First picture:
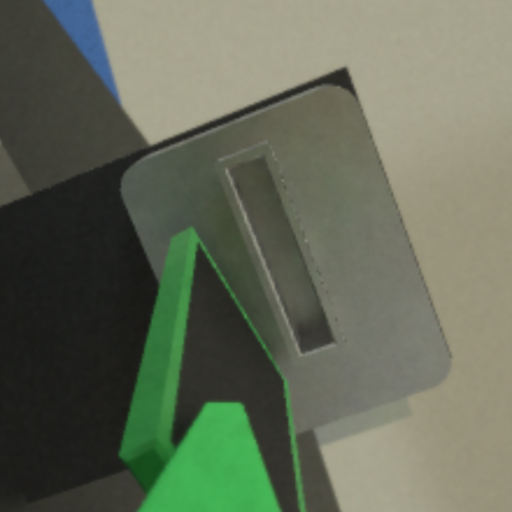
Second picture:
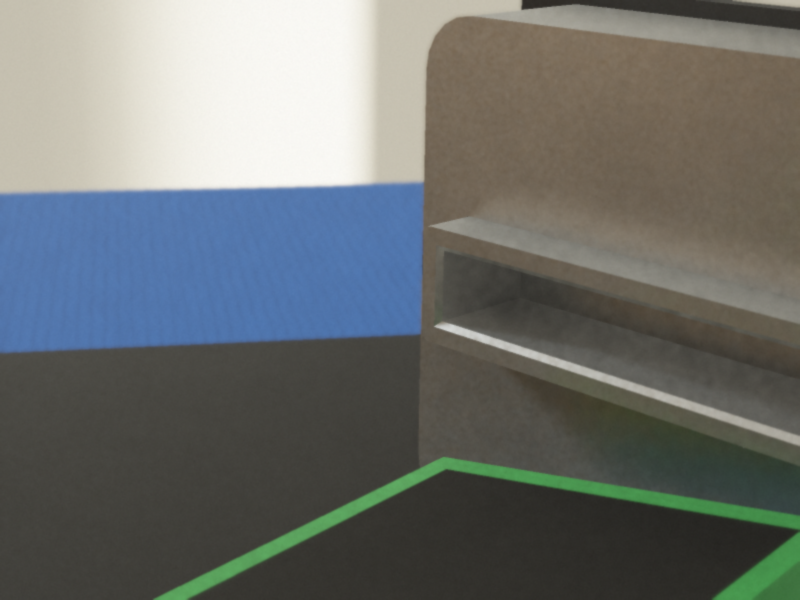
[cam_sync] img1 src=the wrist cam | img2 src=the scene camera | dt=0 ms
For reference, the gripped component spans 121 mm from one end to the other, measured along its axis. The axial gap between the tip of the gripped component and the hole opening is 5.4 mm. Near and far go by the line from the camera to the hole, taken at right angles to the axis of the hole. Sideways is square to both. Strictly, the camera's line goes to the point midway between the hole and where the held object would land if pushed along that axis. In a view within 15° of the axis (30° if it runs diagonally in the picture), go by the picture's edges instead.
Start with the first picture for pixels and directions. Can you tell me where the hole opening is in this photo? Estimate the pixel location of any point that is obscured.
(282, 258)
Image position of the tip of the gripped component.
(231, 311)
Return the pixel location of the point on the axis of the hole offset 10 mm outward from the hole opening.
(282, 266)
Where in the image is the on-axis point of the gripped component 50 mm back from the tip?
(231, 387)
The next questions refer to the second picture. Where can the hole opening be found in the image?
(611, 339)
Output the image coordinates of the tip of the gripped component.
(630, 510)
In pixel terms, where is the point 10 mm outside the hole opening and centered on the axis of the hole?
(562, 356)
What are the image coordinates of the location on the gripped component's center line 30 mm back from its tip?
(496, 595)
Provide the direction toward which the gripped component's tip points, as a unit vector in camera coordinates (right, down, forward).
[0.63, -0.22, 0.74]
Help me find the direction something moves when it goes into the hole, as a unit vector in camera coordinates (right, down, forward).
[0.71, -0.20, 0.67]
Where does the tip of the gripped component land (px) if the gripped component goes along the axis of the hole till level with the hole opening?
(655, 498)
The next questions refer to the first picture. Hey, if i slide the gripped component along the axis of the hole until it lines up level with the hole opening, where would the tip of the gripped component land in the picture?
(232, 306)
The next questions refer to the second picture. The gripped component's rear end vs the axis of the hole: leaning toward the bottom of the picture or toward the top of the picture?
Down
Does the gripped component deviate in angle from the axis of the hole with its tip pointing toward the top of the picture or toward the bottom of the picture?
Up
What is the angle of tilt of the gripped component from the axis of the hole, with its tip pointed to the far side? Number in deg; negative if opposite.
5
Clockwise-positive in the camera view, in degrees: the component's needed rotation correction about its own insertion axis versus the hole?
8°
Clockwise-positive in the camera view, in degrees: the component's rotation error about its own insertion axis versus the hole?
-8°
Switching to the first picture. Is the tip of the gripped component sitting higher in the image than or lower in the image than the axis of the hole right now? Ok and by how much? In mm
Lower, 16 mm
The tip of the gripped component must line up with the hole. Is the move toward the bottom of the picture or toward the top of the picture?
Up
